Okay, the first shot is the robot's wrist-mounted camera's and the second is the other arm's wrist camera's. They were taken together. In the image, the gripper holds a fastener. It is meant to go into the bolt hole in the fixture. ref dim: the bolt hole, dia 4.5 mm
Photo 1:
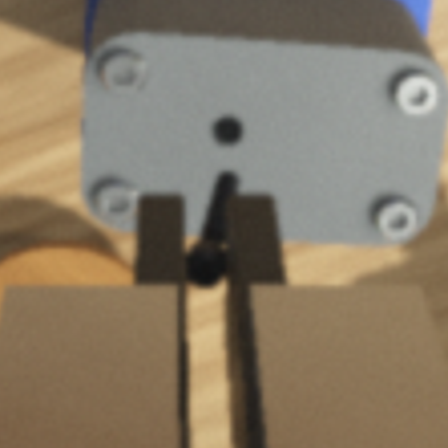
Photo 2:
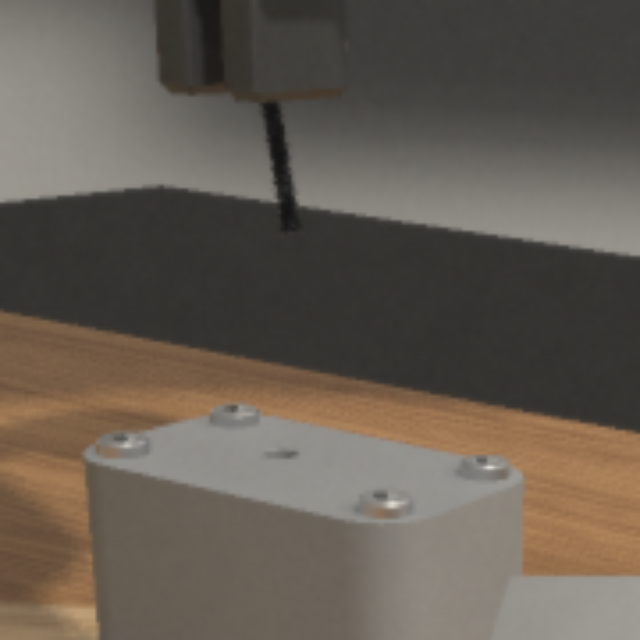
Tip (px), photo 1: (228, 181)
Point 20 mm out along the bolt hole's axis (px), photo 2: (273, 297)
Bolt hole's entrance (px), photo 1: (227, 131)
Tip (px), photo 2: (292, 234)
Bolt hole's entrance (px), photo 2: (279, 453)
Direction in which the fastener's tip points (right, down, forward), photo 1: [0.16, -0.52, 0.84]
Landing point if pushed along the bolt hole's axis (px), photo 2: (300, 443)

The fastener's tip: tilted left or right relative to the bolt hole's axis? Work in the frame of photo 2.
Right

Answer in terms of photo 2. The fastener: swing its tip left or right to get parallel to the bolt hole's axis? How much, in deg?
Left, 7.3°
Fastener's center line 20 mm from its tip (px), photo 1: (205, 263)

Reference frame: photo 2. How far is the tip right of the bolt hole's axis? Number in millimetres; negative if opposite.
3

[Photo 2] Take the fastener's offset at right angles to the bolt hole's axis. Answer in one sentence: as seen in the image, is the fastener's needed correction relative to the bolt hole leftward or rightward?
Its needed correction is leftward.
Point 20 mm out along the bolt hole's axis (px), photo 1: (233, 195)

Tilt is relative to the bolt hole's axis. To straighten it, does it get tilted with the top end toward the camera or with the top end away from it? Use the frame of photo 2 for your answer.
Top toward

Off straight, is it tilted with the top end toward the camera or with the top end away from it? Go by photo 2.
Top away
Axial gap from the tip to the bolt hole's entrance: 27 mm
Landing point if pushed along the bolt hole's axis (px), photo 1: (220, 94)

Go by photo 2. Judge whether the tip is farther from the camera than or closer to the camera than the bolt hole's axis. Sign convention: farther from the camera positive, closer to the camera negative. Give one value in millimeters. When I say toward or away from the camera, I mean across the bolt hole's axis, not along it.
5

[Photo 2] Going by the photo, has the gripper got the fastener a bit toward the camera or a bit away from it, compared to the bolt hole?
A bit away from the camera, 5 mm.
